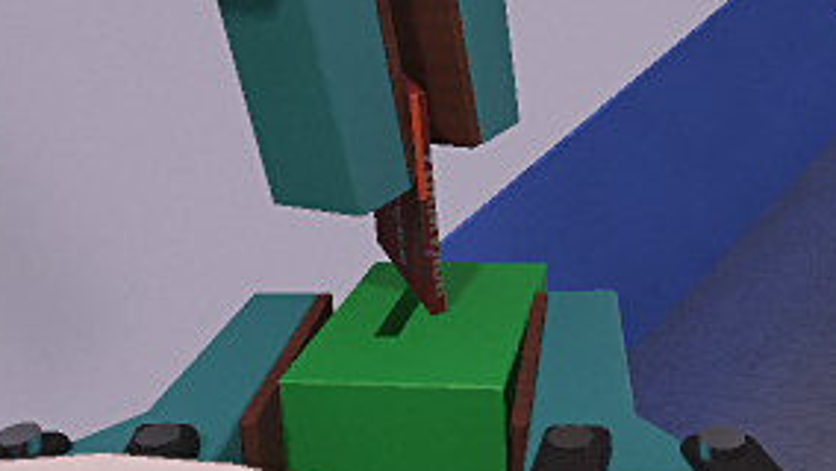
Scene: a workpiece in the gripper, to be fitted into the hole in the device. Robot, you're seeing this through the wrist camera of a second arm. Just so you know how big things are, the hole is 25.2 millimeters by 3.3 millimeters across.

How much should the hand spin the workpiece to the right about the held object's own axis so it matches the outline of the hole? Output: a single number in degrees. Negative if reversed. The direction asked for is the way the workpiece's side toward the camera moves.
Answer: -32

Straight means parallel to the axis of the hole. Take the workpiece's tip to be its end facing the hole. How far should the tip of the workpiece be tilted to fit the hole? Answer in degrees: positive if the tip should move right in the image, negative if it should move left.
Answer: -3°

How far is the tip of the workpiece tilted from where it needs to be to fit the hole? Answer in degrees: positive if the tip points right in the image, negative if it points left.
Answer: +3°

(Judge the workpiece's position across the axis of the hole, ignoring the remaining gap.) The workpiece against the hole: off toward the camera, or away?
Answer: away

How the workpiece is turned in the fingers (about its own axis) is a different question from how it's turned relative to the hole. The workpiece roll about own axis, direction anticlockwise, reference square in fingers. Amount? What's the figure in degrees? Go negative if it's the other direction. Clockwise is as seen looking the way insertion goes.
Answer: -32

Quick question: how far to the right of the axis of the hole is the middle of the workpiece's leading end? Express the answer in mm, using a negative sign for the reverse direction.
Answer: 0

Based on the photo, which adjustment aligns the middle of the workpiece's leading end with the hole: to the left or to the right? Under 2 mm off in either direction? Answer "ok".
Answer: ok

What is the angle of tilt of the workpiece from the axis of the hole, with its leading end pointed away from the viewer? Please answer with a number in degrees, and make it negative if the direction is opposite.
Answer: 10
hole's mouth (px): (409, 300)
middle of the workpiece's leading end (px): (409, 275)
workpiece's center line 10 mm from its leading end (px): (403, 213)
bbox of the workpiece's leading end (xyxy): [377, 240, 445, 317]
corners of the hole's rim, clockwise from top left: (418, 270), (439, 270), (398, 336), (373, 336)
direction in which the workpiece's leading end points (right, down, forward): [0.05, 0.94, 0.34]
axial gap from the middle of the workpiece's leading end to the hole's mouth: 2 mm
